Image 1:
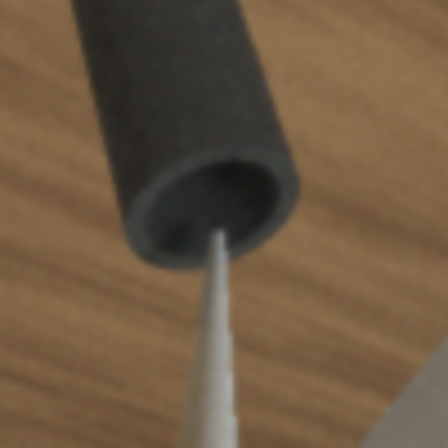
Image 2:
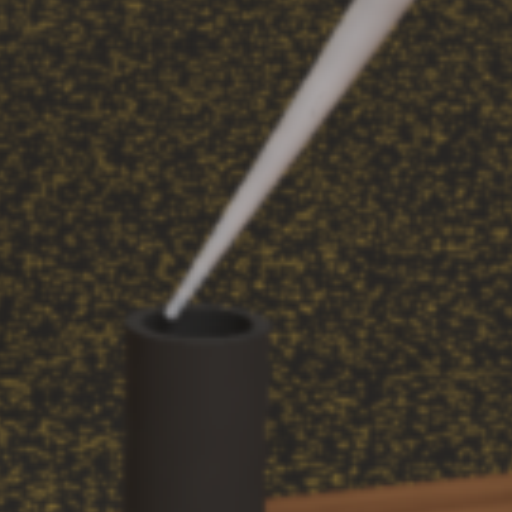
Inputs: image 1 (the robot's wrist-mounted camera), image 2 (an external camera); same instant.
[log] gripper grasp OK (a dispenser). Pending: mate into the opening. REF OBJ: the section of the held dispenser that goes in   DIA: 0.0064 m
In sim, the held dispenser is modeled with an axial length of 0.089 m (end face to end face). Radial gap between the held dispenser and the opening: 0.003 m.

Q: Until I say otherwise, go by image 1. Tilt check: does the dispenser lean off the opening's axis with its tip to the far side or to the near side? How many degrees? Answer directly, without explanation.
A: 31 degrees to the far side
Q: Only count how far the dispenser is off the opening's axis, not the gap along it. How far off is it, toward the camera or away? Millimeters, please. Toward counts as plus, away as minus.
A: -3.2 mm
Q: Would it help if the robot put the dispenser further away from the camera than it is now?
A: No
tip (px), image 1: (217, 237)
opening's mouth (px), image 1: (213, 209)
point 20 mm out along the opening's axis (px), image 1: (276, 428)
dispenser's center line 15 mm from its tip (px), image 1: (212, 329)
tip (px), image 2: (169, 315)
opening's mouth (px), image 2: (197, 323)
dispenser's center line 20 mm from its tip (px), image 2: (271, 165)
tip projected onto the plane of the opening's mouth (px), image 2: (169, 320)
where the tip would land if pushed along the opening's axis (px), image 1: (215, 232)
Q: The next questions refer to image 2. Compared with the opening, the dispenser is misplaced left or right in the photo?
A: Left
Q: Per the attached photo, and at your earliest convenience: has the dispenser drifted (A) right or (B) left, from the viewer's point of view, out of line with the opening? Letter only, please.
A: B
